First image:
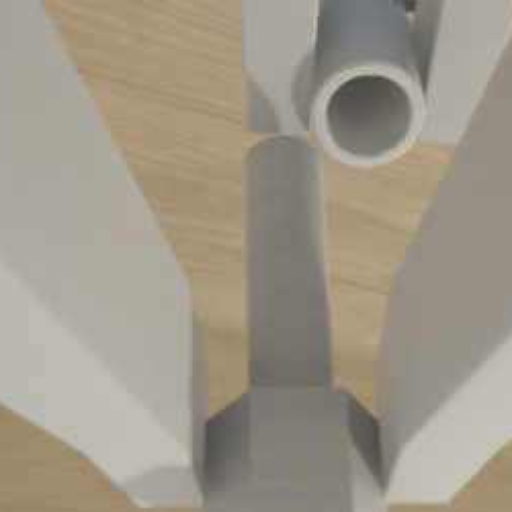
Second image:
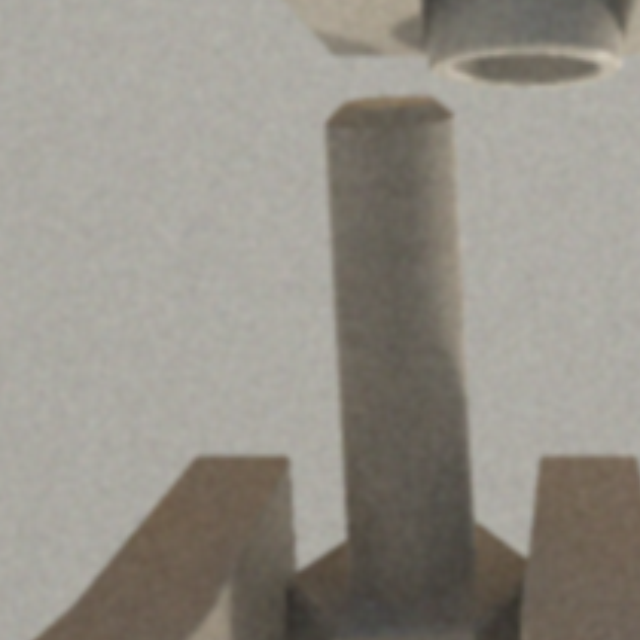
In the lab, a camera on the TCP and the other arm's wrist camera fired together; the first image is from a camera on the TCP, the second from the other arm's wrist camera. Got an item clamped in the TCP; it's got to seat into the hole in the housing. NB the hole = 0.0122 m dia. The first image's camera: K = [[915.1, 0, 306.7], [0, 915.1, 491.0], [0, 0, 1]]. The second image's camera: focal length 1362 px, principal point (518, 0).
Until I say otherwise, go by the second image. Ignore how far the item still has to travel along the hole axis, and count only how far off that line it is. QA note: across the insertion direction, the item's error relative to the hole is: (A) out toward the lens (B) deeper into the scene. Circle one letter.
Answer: B
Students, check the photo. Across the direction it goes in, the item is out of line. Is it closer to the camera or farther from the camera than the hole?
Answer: Farther
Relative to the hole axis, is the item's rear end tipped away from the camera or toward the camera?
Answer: Away
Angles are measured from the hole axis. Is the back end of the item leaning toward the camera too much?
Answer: No
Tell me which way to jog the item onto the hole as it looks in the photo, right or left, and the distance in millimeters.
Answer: Right, 11.5 millimeters
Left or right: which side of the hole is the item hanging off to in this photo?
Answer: left
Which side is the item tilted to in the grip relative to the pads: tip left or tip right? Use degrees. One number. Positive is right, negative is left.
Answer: -1
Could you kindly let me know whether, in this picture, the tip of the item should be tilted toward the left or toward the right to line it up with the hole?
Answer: The tip should be tilted toward the right.
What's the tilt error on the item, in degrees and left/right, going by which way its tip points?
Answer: 3° left
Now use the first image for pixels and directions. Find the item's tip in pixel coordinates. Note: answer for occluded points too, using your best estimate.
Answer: (282, 155)
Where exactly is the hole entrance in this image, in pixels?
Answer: (367, 117)
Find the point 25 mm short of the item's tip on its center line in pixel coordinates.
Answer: (288, 306)
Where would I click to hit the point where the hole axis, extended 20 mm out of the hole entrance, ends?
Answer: (377, 202)
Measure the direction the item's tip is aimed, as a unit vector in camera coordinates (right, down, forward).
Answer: [-0.04, -0.94, 0.33]
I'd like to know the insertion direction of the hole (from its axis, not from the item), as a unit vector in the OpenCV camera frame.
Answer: [-0.02, -0.79, 0.61]
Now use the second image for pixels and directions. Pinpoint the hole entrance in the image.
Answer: (524, 70)
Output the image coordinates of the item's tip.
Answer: (388, 101)
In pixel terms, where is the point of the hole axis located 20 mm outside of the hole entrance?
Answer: (526, 318)
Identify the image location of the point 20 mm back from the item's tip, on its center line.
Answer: (400, 328)
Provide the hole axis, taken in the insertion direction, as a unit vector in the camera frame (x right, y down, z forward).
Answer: [0.00, -0.97, 0.26]
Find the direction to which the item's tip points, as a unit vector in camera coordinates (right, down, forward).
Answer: [-0.05, -1.00, -0.05]
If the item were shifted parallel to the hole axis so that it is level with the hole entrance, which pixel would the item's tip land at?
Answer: (389, 85)
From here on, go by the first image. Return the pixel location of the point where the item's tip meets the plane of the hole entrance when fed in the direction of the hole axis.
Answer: (282, 149)
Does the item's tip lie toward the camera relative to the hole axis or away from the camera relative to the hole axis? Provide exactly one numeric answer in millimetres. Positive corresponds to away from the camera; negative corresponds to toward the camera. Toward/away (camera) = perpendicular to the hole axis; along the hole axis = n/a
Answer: 4.0
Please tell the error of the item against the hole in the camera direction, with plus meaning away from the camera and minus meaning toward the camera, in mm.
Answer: +4.0 mm
